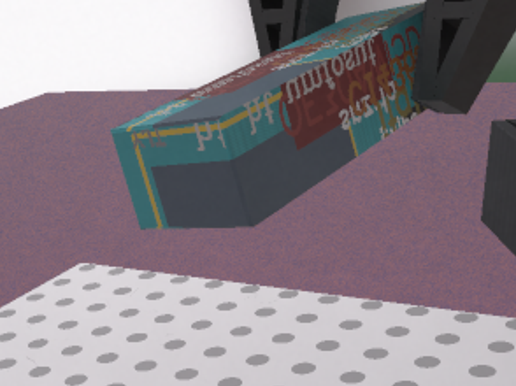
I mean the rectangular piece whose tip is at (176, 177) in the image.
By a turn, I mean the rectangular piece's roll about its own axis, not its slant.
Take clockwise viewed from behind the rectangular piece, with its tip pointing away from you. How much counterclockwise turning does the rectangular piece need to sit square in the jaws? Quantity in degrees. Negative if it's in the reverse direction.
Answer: 8
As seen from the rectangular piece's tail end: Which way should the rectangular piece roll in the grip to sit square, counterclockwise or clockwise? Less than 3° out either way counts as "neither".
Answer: Counterclockwise
